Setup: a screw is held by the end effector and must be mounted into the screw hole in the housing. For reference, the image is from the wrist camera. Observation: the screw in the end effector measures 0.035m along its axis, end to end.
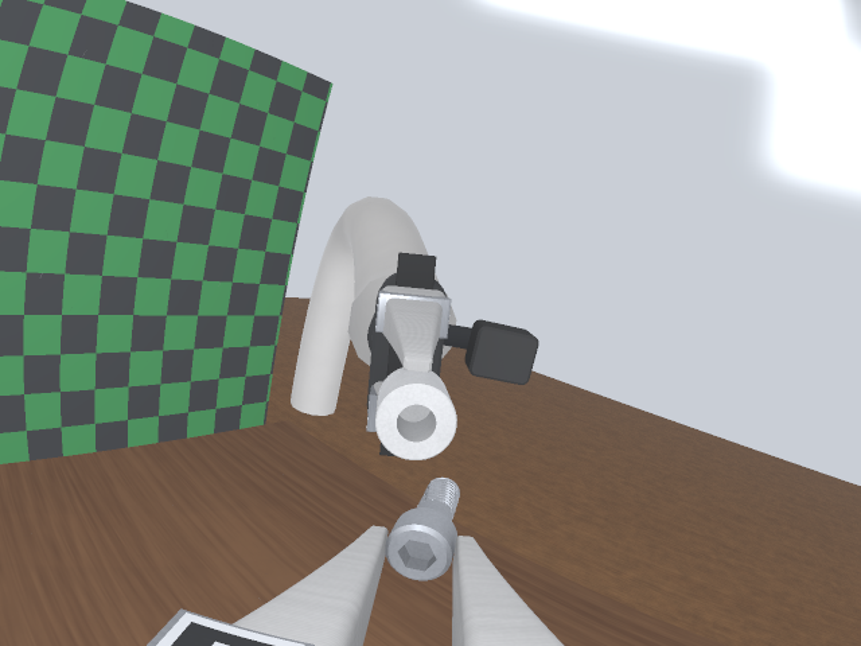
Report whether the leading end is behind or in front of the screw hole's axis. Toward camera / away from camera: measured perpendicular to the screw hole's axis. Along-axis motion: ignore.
Behind
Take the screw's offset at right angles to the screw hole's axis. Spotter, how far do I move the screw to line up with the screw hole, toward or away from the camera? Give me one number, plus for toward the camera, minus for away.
+21.9 mm
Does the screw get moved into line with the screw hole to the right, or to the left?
left
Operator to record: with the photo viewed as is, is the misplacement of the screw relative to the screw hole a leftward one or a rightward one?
Rightward
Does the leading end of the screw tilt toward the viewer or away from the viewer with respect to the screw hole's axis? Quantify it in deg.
Away, 4°
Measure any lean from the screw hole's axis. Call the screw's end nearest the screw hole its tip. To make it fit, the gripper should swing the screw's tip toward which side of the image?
Left
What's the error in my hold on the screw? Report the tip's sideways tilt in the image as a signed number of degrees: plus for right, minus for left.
15°
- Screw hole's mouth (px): [416, 423]
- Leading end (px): [443, 492]
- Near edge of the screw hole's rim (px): [412, 404]
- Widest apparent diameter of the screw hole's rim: 40 px
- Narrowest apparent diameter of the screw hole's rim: 37 px
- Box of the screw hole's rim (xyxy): [396, 404, 436, 442]
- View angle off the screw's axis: 27°
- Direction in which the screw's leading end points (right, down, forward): [0.22, -0.08, 0.97]
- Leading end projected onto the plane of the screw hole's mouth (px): [443, 489]
